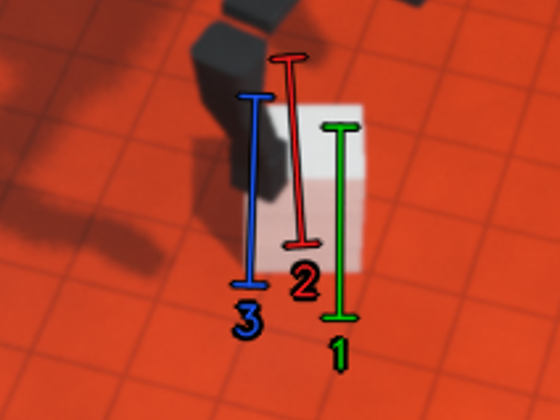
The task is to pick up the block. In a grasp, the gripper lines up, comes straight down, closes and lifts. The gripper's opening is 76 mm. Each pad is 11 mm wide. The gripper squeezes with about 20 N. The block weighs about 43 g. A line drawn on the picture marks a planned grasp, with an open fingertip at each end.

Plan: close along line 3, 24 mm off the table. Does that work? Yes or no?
Yes
